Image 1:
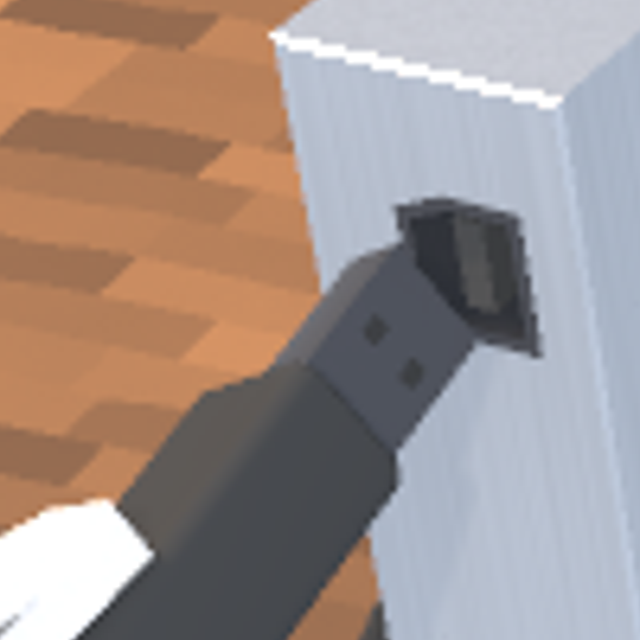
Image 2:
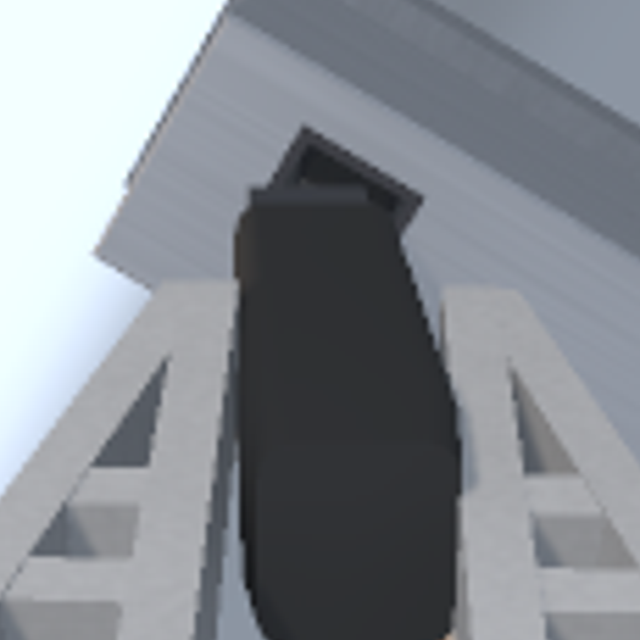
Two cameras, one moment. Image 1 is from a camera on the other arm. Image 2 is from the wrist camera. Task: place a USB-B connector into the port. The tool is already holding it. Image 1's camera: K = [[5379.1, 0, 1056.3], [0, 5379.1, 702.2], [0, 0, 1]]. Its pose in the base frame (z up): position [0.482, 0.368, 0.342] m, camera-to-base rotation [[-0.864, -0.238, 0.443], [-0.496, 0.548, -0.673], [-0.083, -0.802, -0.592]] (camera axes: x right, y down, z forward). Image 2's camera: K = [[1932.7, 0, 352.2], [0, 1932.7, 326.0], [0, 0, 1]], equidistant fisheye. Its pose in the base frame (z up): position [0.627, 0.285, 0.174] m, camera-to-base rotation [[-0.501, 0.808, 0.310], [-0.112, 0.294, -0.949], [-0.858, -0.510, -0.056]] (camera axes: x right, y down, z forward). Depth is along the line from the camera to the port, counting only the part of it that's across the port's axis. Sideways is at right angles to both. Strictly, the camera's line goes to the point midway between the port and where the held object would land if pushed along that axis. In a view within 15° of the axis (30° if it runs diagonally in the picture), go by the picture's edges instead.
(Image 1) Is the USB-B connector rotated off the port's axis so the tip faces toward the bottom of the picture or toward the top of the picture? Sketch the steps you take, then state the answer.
Tip at (401, 303)
20 mm back along its center line: (235, 525)
If it were straight, that would be at (201, 475)
The difference has a component of 59.8 px toward the bottom of the picture
At about 17.4 px/mm, that's 59.8 / 17.4 = 3.4 mm
Its tail end leans asin(3.4 / 20) = 10° that way, so its tip points toward the top of the picture
Answer: up

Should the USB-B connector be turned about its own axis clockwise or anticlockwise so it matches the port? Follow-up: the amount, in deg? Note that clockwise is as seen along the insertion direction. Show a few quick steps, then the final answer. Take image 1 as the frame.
Across its tip, its midline runs from (360, 254) to (442, 352)
Matched to the port, that would run from (385, 253) to (417, 353)
So it's rolled about 29° anticlockwise
Answer: 29° clockwise
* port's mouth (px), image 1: (466, 271)
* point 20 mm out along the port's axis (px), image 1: (272, 440)
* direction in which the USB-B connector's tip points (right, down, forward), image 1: [0.41, -0.69, 0.60]
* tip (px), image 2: (305, 236)
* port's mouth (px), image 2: (331, 215)
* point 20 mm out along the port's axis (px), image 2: (292, 292)
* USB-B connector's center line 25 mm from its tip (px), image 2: (325, 352)
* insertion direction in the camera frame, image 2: [0.11, -0.29, 0.95]
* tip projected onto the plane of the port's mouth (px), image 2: (316, 216)
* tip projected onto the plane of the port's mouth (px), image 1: (456, 256)
